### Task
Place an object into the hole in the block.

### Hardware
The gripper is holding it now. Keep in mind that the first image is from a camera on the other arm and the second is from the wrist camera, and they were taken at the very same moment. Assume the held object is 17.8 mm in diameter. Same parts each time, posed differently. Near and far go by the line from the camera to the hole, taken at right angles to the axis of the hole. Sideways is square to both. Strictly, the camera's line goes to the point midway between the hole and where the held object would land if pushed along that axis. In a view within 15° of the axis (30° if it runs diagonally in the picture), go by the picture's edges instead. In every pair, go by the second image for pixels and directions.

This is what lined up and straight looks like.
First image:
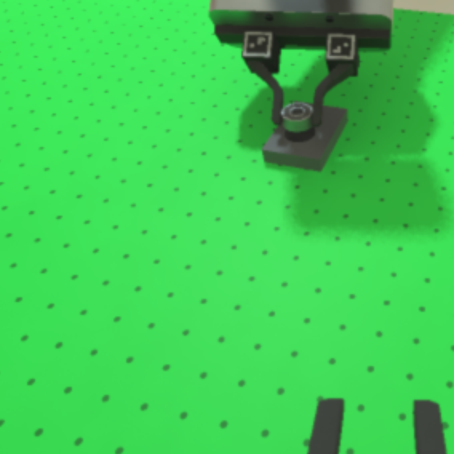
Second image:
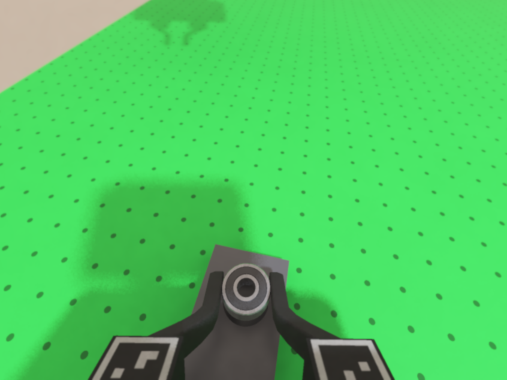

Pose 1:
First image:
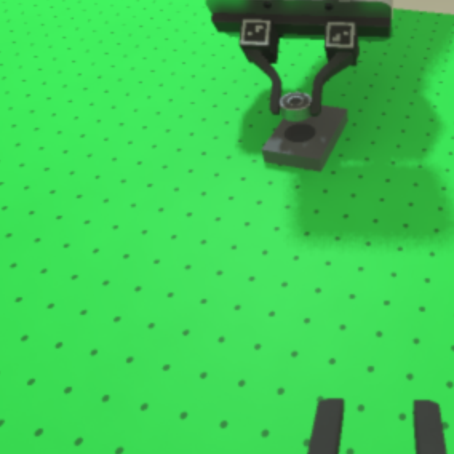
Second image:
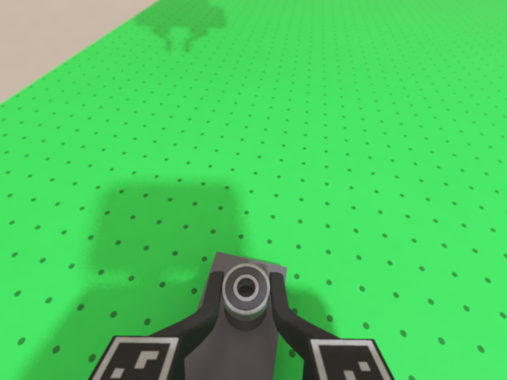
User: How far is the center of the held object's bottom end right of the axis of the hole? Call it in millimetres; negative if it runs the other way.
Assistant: 0.0
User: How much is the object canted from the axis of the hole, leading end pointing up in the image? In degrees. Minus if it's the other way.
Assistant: 0
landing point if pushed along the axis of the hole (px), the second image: [245, 305]

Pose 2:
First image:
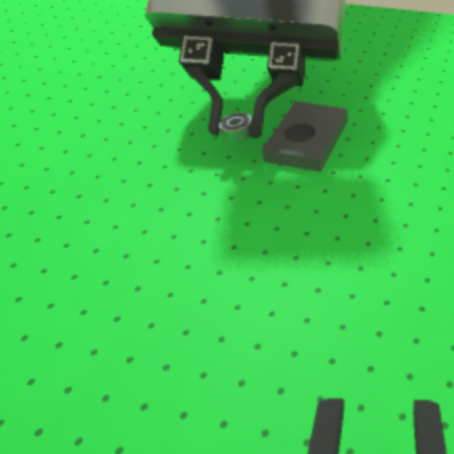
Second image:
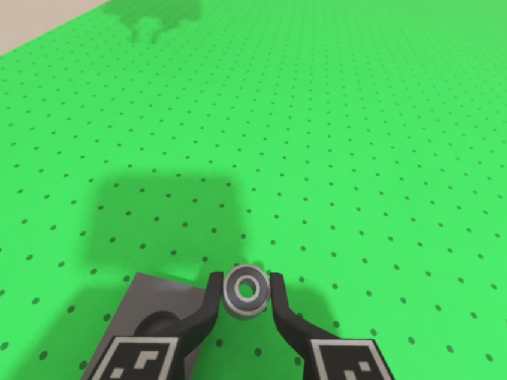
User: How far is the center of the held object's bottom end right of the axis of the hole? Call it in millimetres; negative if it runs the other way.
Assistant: 30.8
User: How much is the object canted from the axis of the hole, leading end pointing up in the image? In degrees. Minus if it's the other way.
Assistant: 1
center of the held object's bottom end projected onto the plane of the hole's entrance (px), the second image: [243, 300]

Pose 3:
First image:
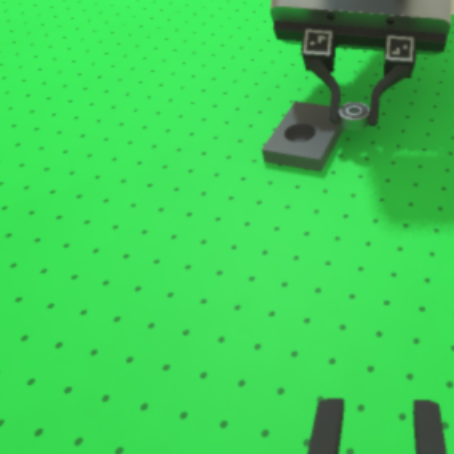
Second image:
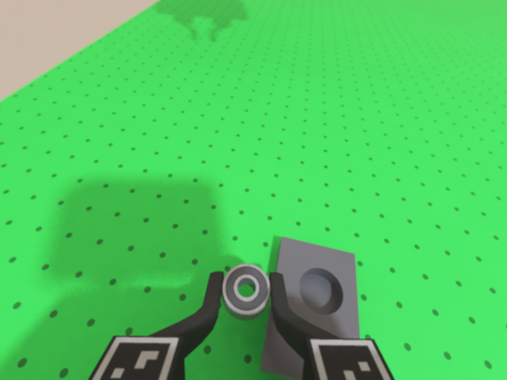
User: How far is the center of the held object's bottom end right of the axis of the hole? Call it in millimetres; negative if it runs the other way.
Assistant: -24.9
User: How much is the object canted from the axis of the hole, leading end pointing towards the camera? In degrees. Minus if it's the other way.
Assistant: 0
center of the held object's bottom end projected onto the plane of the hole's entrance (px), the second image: [244, 299]

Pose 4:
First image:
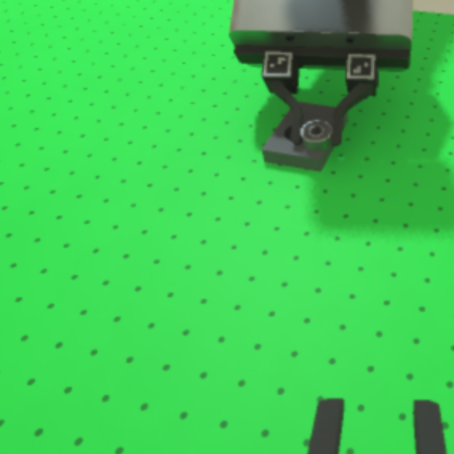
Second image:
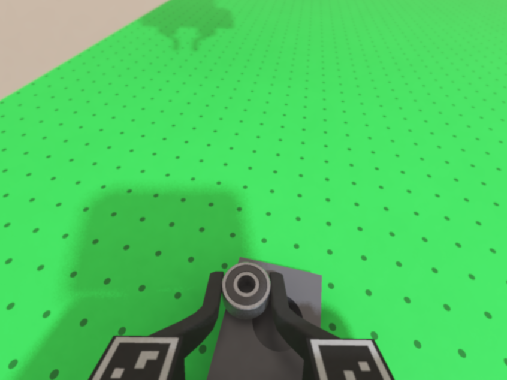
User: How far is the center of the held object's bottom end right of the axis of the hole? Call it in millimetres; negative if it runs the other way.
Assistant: -13.1
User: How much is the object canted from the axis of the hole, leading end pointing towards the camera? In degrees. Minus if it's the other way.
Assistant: 7
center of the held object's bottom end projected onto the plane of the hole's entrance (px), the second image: [245, 295]
